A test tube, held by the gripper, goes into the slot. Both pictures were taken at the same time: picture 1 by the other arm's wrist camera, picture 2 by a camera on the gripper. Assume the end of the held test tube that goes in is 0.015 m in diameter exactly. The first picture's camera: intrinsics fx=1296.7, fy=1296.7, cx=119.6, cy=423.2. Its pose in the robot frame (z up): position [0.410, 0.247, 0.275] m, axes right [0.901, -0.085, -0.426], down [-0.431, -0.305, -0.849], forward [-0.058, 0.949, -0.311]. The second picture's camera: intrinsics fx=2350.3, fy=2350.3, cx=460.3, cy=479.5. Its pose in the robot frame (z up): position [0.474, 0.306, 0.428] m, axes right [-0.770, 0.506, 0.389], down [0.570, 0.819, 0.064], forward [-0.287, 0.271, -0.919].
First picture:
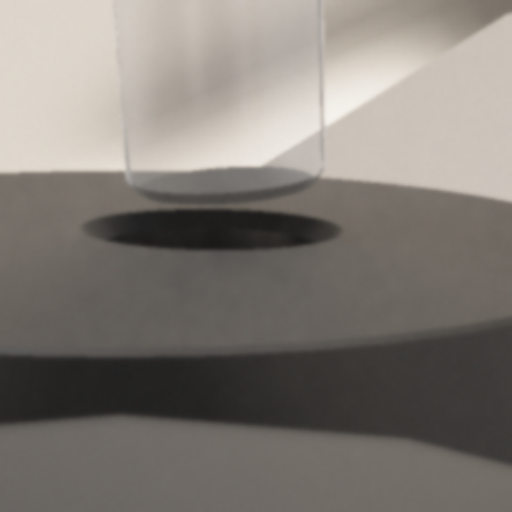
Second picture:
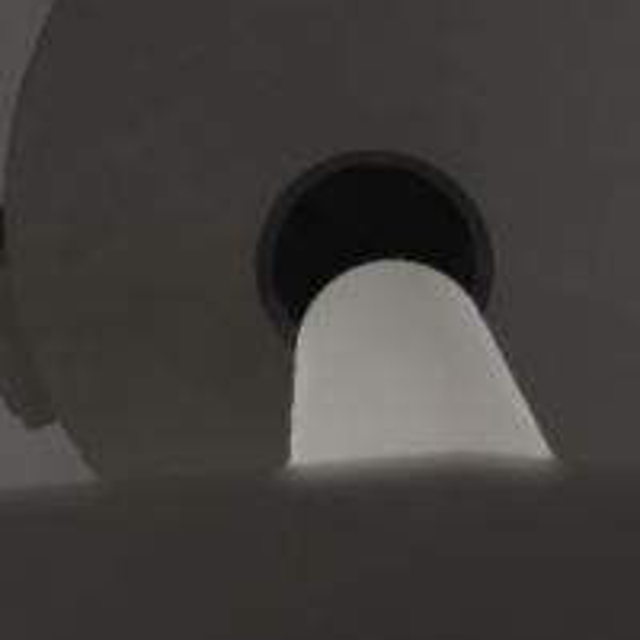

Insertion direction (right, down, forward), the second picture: [-0.02, -0.30, 0.95]
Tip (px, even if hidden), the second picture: x=392, y=354
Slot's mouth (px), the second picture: x=374, y=268
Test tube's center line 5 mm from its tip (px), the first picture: x=222, y=117
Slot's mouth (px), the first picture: x=211, y=227
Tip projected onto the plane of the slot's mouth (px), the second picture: x=392, y=347
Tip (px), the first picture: x=226, y=184
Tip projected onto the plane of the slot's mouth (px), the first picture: x=225, y=214
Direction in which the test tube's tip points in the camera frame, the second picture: [-0.06, -0.20, 0.98]
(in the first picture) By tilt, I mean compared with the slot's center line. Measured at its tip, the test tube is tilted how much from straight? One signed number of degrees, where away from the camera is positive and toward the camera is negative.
+4.7°
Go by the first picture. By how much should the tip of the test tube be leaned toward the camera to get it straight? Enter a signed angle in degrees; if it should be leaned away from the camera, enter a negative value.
4.7°
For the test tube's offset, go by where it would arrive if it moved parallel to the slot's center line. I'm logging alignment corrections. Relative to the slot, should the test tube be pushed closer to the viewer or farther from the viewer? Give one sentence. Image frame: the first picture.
It should be pushed closer to the viewer.
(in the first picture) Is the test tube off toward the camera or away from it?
away
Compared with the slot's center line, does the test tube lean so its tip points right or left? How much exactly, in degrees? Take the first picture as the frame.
4.1 degrees right
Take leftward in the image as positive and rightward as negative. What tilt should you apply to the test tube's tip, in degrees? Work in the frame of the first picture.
4.1°
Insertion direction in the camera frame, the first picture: [0.00, 0.95, 0.31]
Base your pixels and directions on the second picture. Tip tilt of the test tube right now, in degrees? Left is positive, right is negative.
+2.2°
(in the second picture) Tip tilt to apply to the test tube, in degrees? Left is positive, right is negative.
-2.2°
